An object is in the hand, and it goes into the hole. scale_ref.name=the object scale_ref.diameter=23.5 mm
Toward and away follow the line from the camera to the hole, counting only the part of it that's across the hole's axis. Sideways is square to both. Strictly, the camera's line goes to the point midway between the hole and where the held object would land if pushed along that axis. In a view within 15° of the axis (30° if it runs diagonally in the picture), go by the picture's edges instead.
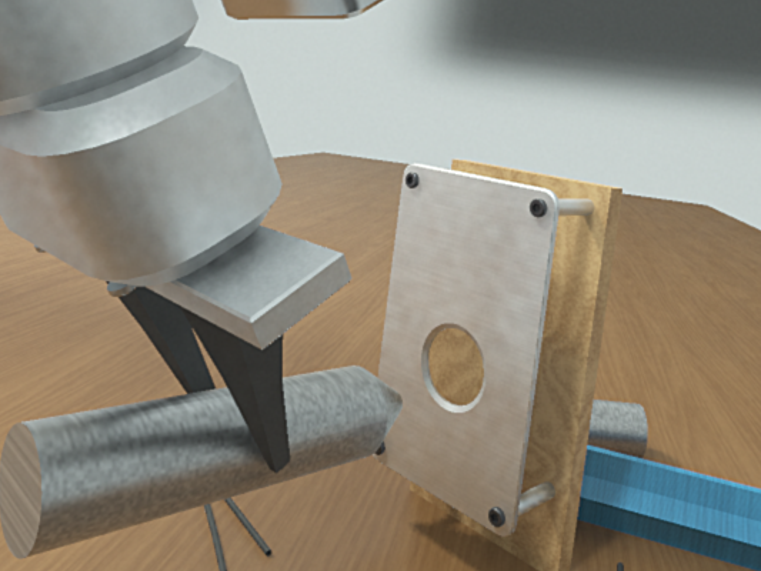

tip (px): [395, 402]
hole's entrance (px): [452, 367]
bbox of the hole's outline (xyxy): [424, 328, 481, 407]
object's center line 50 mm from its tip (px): [237, 438]
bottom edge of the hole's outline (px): [462, 406]
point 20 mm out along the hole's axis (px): [406, 379]
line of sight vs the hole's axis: 43°
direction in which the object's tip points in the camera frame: [0.68, 0.09, 0.73]
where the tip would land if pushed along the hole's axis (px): [459, 383]
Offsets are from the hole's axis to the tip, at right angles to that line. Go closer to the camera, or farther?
Farther.
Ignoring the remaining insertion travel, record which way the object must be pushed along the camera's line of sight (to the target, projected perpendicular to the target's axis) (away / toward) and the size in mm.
Away, 1.3 mm
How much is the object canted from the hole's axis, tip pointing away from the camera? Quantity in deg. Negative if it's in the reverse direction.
0
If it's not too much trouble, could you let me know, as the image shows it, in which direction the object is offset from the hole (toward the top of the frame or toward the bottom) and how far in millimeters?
Toward the bottom of the frame, 5.3 mm
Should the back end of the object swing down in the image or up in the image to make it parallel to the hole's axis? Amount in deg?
down, 2°
